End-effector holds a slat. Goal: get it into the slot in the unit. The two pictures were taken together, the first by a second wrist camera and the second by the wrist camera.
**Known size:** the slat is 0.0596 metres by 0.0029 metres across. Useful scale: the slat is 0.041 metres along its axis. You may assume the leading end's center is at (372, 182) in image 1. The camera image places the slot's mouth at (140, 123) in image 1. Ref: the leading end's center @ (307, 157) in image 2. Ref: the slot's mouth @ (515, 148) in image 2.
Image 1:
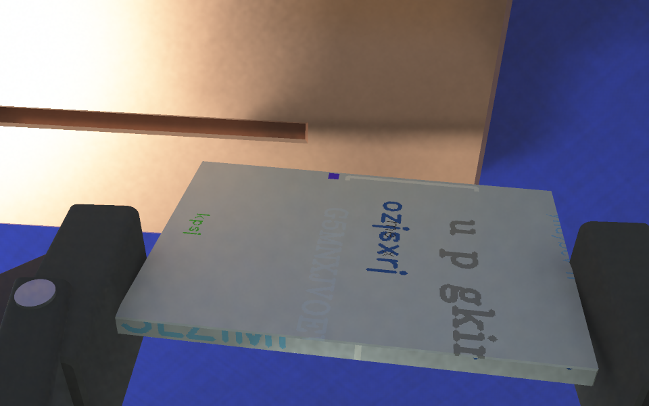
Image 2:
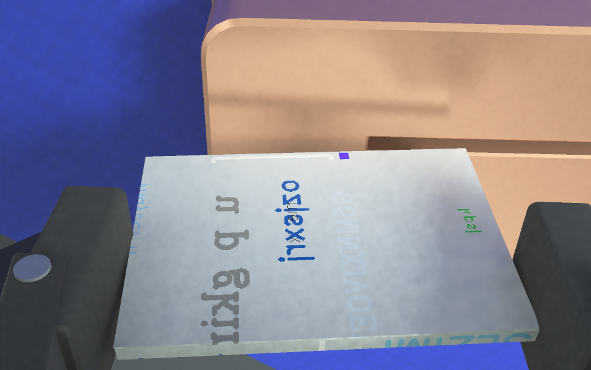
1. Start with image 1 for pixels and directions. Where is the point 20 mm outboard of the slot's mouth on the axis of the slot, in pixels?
(106, 185)
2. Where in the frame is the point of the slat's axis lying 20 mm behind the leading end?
(362, 250)
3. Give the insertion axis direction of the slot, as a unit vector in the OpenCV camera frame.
[0.06, -0.58, 0.81]
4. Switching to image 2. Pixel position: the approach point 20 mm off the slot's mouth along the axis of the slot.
(544, 212)
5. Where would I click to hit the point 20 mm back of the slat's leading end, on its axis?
(317, 234)
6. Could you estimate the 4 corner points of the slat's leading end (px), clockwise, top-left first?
(145, 155), (465, 147), (462, 159), (147, 168)
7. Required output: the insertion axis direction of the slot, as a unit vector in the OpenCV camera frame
[0.00, -0.62, 0.79]
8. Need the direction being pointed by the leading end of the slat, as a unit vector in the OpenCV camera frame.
[-0.07, -0.66, 0.75]
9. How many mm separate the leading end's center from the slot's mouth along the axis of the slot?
9.6 mm
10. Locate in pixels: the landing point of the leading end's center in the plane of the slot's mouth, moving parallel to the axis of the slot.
(307, 129)
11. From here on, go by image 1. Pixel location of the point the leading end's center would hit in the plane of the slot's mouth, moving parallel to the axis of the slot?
(372, 153)
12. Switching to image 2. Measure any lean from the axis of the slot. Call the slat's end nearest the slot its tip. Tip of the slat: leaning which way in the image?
Left
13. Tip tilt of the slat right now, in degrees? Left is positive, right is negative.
+3°
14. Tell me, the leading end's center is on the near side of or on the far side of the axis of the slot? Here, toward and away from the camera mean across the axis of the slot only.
near side
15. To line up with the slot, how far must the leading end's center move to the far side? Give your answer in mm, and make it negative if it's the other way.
+17.0
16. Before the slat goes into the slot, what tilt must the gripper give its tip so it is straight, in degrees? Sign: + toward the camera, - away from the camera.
-4°
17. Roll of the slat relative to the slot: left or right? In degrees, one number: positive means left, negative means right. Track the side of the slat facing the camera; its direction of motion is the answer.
+1
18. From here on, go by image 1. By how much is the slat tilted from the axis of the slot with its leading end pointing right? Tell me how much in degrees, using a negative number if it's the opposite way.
+5
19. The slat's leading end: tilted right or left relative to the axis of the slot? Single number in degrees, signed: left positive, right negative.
-5
